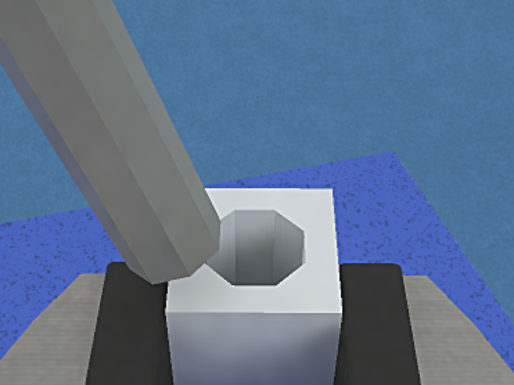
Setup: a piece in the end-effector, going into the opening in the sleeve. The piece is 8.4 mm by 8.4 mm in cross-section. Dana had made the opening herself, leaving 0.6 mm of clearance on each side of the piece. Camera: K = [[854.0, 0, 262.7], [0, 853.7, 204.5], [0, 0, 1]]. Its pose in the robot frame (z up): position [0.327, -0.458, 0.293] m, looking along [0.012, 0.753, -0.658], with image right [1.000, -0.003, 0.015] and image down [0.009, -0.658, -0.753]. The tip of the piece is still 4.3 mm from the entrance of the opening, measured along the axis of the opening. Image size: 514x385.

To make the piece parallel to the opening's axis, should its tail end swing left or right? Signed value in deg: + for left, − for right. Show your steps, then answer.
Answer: Leading end at (177, 247)
20 mm back along its center line: (77, 69)
If it were straight, that would be at (160, 65)
The difference has a component of 85.6 px left
At about 13.76 px/mm, that's 85.6 / 13.76 = 6.2 mm
Its tail end leans asin(6.2 / 20) = 18° that way, so its leading end points right
=> -18

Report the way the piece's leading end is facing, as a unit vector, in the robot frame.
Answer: [0.32, 0.04, -0.95]

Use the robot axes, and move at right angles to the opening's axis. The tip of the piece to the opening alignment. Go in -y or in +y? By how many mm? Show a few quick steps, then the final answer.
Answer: Move right ≈ 7.2 mm, along [1.00, 0.07, 0.01]
Move away from the camera ≈ 3.6 mm, along [-0.07, 0.99, 0.08]
y: 7.2 × 0.07 + 3.6 × 0.99 = 4.1 mm
=> +y, 4.1 mm

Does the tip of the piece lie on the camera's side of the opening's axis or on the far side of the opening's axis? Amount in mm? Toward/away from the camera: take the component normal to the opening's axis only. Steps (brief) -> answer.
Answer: Leading end at (177, 247), opening at (254, 246)
Gap along the axis ≈ 4.3 mm
Pushed straight in, it lands at (179, 278)
Its miss has a component of 28.7 px towards the camera
Scale that way ≈ 8.06 px/mm
Offset = 28.7 / 8.06 = 3.6 mm
=> camera's side, 3.6 mm

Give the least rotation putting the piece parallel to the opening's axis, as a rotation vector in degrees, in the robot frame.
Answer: [2, 18, 1]

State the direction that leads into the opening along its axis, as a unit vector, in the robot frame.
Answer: [0.00, 0.08, -1.00]

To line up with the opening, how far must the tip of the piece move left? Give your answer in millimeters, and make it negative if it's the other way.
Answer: -7.2

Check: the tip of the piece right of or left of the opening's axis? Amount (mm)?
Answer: left, 7.2 mm

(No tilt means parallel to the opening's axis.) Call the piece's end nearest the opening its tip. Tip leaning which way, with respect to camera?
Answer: Toward the camera.

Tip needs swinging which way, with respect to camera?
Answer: Away from the camera.

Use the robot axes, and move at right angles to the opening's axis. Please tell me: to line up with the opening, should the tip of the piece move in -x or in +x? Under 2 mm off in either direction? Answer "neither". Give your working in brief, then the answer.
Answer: Move right ≈ 7.2 mm, along [1.00, 0.07, 0.01]
Move away from the camera ≈ 3.6 mm, along [-0.07, 0.99, 0.08]
x: 7.2 × 1.0 + 3.6 × -0.07 = 6.9 mm
=> +x

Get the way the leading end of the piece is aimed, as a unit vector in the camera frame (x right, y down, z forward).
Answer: [0.30, 0.69, 0.66]

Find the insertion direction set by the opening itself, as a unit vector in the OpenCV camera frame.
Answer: [-0.01, 0.70, 0.72]

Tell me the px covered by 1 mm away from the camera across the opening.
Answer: 7.8

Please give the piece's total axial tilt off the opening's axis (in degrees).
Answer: 18°
